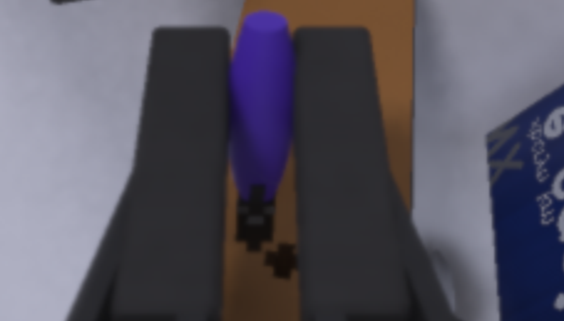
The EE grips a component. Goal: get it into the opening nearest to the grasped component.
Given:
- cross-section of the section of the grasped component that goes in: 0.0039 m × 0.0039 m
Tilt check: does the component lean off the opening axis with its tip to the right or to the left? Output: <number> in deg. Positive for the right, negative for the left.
-2

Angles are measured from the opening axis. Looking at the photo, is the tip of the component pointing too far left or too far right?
It's pointing too far left.
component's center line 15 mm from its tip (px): [259, 129]
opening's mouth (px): [284, 260]
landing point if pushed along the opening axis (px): [254, 260]

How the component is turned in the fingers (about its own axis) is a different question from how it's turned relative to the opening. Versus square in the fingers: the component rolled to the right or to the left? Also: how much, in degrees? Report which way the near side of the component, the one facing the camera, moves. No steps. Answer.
0°

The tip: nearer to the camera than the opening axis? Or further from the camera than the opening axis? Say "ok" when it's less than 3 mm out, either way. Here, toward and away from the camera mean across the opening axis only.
ok

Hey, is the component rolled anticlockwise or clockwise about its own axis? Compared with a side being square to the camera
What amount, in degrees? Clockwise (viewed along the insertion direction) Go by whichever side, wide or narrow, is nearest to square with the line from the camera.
2° anticlockwise
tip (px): [254, 236]

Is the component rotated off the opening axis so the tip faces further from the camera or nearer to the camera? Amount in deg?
1° further

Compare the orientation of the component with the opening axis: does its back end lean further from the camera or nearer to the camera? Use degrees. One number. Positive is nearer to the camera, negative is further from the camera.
1
